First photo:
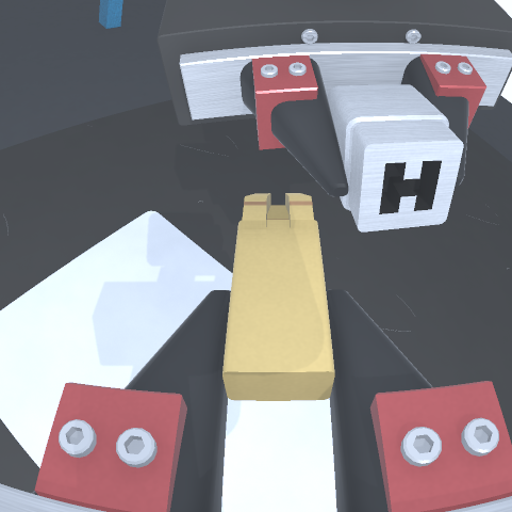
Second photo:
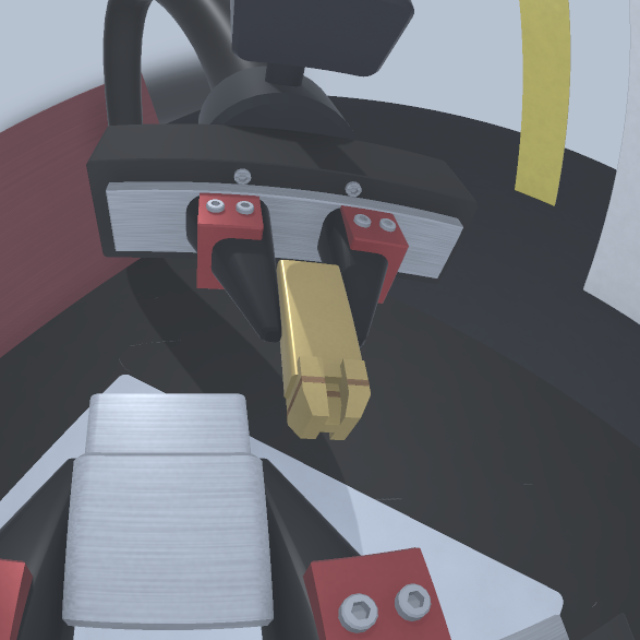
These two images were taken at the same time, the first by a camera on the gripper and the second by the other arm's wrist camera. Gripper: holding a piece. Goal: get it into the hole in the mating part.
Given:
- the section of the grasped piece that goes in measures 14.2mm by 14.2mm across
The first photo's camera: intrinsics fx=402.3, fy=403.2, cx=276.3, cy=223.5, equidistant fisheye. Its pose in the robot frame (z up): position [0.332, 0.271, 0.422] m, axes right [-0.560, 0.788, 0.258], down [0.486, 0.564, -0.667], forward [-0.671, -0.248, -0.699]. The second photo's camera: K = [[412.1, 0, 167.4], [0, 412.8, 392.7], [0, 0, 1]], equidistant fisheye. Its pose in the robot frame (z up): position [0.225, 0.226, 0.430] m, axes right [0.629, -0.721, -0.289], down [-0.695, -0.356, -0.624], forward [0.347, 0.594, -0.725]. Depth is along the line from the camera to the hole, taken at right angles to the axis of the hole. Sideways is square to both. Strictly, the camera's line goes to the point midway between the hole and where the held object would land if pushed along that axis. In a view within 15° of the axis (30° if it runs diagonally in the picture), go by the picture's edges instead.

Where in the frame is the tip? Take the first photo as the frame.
[278, 211]
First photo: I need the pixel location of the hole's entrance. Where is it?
[410, 187]
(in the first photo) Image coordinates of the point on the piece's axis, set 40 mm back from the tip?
[278, 361]
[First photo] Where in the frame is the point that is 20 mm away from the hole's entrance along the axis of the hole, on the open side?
[442, 241]
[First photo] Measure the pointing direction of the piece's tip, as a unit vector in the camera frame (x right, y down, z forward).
[0.00, -0.63, 0.78]
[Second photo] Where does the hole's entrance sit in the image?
[167, 429]
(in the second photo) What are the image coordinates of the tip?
[329, 428]
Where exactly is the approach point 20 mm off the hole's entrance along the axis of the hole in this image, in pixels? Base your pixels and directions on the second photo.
[167, 343]
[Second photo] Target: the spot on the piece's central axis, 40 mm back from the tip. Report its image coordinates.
[308, 288]
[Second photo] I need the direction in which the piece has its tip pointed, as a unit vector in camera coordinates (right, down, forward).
[-0.09, 0.85, -0.52]
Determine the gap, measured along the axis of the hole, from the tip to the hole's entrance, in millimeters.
1.1 mm
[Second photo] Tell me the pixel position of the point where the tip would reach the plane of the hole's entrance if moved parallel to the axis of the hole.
[330, 433]
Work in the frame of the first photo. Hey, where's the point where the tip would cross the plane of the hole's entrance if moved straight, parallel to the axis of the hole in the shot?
[277, 208]
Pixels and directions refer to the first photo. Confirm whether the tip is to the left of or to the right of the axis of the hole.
left
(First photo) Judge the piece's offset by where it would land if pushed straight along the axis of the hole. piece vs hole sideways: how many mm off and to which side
31.4 mm, left
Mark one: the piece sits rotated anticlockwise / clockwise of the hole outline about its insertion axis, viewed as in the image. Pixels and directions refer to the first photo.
clockwise
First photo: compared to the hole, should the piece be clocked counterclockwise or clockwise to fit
counterclockwise
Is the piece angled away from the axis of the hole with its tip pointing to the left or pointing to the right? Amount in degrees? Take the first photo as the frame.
right, 4.9 deg
